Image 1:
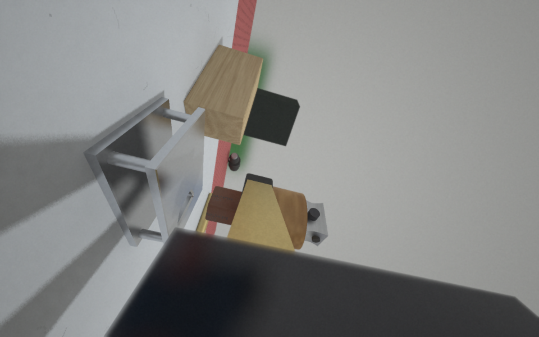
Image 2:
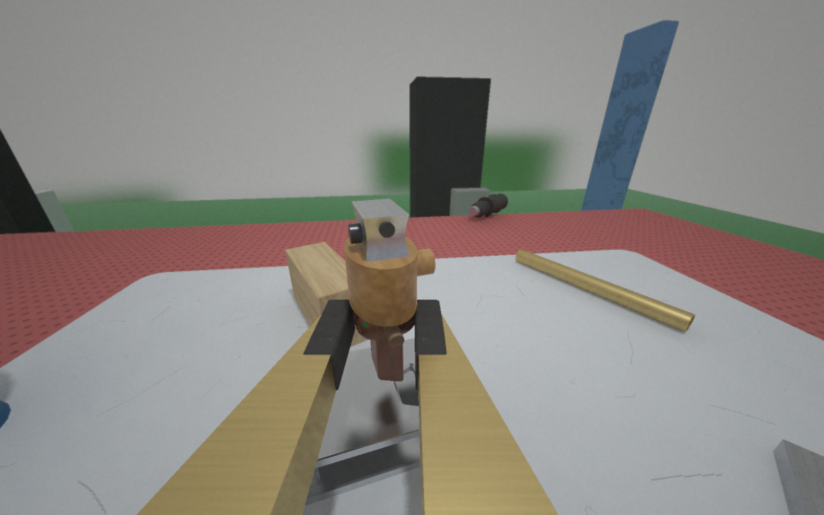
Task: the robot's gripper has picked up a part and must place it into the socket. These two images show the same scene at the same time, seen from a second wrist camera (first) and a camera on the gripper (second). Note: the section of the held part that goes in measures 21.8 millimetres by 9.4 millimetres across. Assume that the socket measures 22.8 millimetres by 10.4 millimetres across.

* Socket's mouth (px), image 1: (186, 205)
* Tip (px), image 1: (211, 199)
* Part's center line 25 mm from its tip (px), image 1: (254, 209)
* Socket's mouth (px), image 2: (409, 385)
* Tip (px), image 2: (385, 364)
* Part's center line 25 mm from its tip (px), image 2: (383, 315)
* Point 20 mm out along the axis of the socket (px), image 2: (409, 350)
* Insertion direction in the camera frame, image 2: [0.00, 0.91, 0.41]
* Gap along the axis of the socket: 14.3 mm
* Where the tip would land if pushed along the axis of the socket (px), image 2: (386, 389)
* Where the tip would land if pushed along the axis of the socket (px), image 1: (186, 193)

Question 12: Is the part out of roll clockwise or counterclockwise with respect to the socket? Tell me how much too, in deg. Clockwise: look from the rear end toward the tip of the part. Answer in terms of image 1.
2 degrees counterclockwise

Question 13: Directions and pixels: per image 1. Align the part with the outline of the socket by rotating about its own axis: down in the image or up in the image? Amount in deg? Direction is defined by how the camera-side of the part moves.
2 degrees up

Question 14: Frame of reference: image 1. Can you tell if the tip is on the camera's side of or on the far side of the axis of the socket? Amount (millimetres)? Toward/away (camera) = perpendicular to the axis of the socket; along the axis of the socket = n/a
7.8 mm to the camera's side

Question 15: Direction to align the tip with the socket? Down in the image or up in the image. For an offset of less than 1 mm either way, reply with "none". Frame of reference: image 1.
Down

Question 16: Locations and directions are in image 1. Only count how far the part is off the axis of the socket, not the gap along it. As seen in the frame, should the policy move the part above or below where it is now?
Below
